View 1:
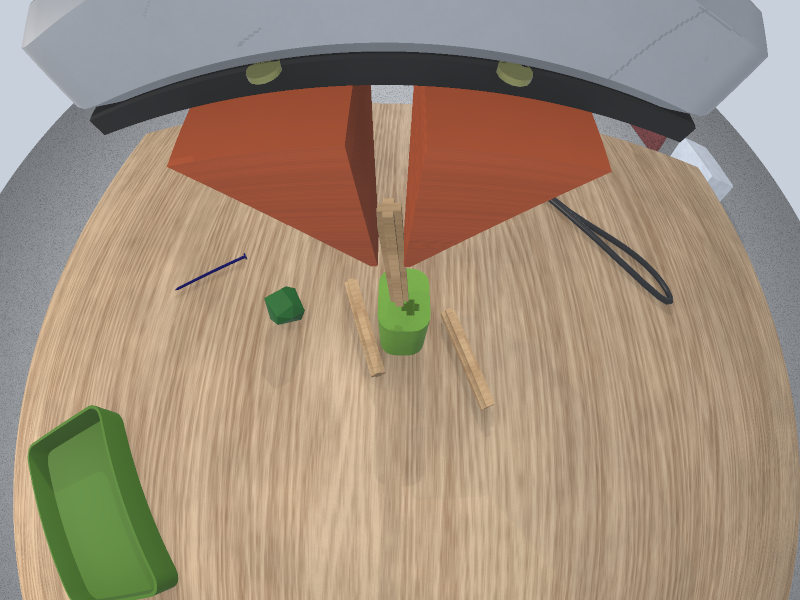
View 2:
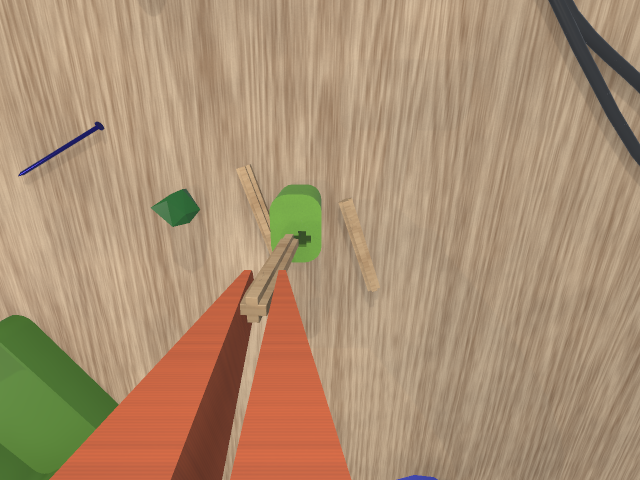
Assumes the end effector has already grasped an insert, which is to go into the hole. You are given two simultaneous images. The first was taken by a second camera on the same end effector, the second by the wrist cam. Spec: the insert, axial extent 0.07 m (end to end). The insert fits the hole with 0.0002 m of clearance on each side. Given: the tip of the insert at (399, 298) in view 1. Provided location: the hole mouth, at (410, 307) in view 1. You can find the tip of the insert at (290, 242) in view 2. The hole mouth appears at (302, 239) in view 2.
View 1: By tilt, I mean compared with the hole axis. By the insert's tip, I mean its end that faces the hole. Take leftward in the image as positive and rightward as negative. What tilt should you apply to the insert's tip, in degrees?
5°
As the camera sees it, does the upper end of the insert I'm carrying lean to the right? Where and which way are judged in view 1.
No
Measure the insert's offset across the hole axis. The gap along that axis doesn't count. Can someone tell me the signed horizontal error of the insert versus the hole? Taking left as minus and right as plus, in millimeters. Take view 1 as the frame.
-6.3 mm
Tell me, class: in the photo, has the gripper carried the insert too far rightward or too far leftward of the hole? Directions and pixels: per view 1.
It has carried it too far leftward.
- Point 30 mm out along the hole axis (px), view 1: (413, 279)
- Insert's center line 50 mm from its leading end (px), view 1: (392, 241)
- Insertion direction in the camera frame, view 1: [-0.03, 0.45, 0.89]
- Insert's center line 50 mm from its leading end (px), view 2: (267, 282)
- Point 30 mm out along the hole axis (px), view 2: (298, 258)
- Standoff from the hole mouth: 8.3 mm
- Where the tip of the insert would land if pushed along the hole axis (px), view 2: (291, 237)
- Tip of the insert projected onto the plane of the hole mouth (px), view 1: (399, 305)
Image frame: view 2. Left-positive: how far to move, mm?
-6.3 mm
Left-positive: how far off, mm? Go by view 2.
6.3 mm
